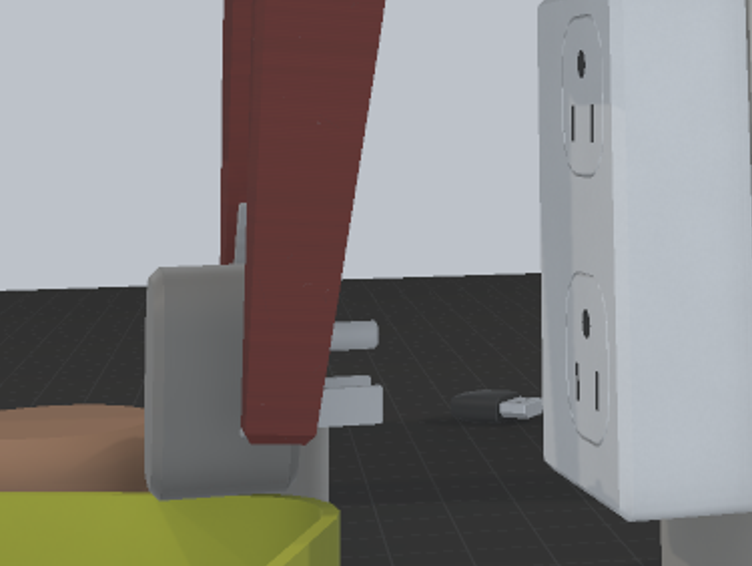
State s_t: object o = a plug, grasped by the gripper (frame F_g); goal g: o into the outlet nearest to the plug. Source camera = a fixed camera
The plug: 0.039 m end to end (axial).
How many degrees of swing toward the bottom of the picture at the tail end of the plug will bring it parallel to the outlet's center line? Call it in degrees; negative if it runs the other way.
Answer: 0
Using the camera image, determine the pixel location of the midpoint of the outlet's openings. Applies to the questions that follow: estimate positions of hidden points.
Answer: [586, 357]
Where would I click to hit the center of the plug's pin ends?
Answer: [376, 368]
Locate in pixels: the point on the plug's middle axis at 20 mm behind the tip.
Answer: [262, 374]
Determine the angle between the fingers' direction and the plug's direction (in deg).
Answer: 94
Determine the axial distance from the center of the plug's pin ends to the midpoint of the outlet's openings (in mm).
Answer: 38.7
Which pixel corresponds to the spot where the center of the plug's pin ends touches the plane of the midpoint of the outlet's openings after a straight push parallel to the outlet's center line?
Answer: [586, 356]
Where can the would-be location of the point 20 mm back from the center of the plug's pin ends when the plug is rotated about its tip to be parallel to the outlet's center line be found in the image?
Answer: [262, 374]
